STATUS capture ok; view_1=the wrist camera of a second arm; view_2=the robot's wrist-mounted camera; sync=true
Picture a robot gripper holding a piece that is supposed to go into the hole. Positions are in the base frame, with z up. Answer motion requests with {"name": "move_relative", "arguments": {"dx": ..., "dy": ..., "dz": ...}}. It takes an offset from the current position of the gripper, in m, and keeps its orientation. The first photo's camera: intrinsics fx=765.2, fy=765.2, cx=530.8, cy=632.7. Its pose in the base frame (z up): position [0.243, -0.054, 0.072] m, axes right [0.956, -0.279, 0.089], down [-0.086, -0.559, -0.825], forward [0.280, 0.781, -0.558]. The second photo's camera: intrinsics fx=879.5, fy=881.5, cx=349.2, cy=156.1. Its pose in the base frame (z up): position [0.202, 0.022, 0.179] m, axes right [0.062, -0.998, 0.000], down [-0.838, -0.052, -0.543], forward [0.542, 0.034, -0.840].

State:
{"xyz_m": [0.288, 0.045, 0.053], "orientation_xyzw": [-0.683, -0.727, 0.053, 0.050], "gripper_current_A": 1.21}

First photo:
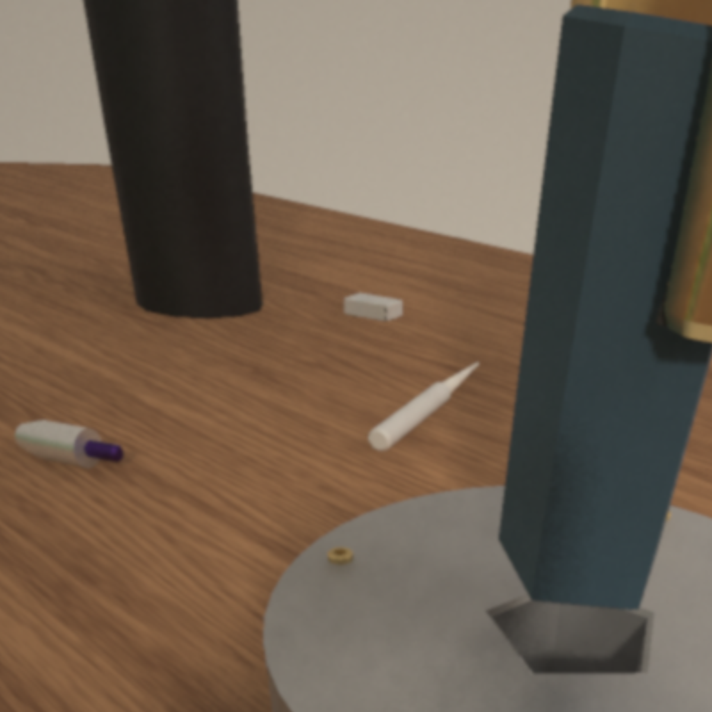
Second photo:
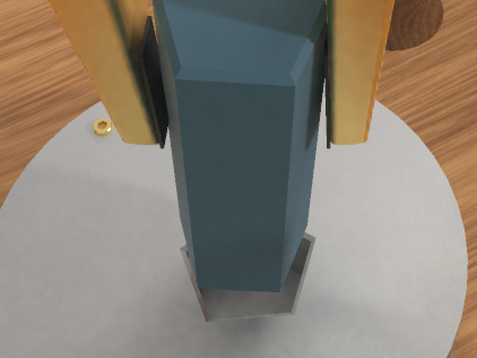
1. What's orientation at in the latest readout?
[-0.683, -0.727, 0.053, 0.050]
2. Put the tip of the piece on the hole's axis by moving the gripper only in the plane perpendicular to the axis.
{"name": "move_relative", "arguments": {"dx": 0.001, "dy": 0.000, "dz": 0.000}}
